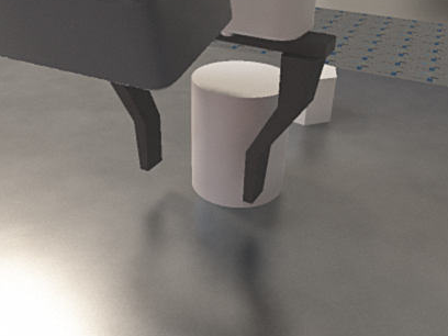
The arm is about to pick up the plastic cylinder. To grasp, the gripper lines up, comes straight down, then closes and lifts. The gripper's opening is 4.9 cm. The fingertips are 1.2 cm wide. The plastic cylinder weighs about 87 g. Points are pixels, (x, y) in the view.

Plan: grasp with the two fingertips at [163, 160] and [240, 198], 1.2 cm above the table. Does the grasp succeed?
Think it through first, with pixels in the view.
Way in: clear.
The fingers overlap it by 4.5 cm from their tips.
They meet a corner or a slope.
That's too steep for friction to hold.
Answer: No
